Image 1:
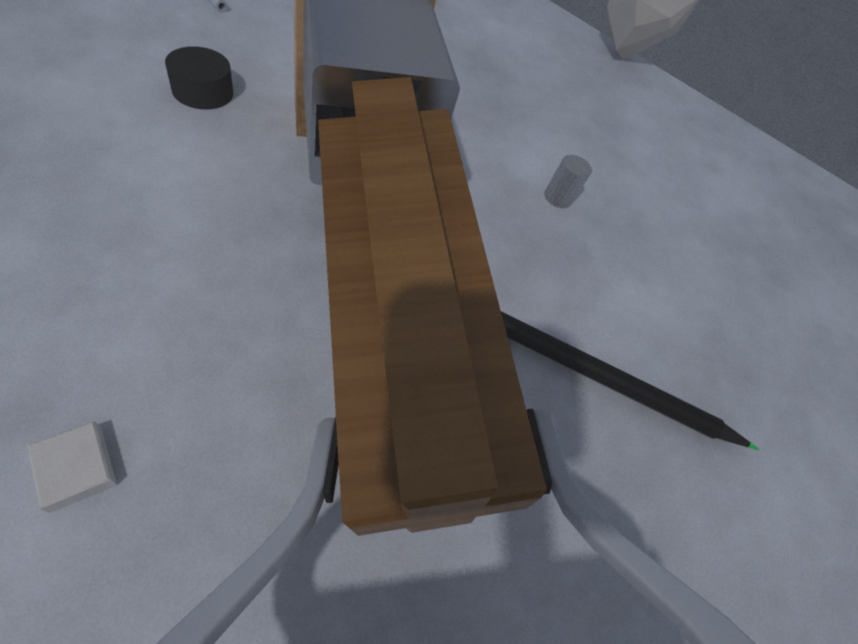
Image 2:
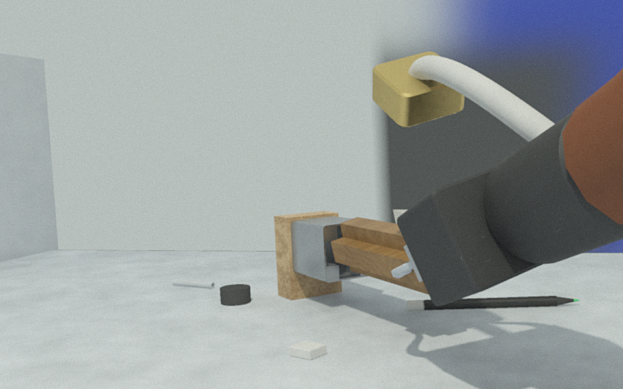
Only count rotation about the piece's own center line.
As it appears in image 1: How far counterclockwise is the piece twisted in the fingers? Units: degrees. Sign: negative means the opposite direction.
-2
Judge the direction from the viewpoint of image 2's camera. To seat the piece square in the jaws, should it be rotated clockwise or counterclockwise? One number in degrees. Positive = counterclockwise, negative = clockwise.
2
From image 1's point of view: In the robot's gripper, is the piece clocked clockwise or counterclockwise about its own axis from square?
clockwise
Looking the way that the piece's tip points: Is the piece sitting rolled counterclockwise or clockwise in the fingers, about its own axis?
clockwise
